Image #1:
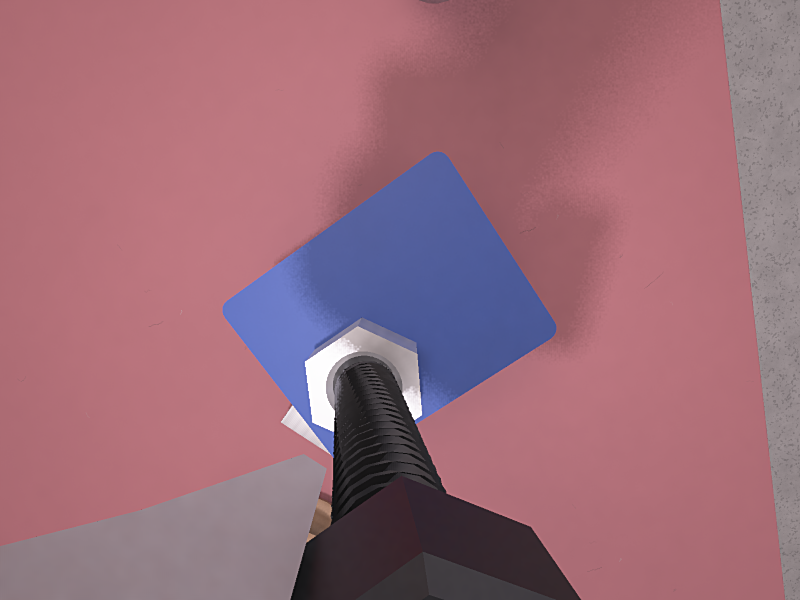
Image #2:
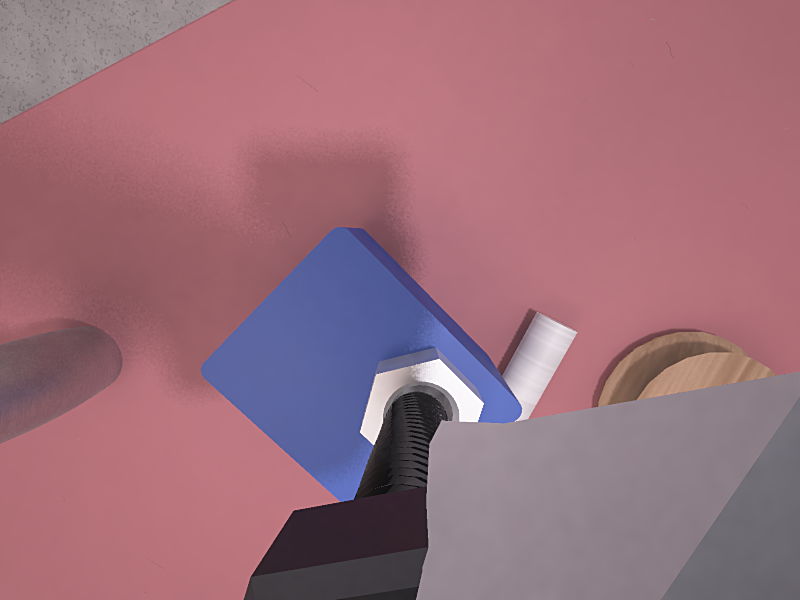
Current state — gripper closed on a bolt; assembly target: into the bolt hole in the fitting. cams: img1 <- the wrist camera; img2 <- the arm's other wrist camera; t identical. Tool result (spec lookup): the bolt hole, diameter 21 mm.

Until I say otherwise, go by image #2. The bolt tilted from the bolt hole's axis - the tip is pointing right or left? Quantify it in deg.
right, 3 deg
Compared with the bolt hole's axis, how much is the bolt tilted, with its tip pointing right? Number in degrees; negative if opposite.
3
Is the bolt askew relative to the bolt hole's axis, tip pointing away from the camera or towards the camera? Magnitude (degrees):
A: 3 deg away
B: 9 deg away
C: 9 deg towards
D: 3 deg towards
B
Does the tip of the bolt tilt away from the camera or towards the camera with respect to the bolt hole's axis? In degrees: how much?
away, 9 deg
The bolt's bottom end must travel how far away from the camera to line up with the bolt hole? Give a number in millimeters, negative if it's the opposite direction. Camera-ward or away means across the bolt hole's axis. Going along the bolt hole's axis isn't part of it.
1.1
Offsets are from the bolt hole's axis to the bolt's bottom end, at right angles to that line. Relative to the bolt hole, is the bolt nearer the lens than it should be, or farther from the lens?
Nearer
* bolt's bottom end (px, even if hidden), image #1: (366, 390)
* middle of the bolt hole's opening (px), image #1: (364, 388)
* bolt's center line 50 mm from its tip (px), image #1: (383, 479)
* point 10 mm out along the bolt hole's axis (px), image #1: (360, 401)
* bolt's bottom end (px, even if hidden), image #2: (417, 421)
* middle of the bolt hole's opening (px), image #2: (421, 418)
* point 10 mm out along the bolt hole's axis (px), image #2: (422, 432)
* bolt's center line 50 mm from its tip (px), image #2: (406, 501)
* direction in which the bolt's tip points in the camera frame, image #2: [0.09, -0.02, 1.00]
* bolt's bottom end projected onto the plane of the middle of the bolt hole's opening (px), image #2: (416, 415)
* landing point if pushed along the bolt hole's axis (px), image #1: (367, 384)
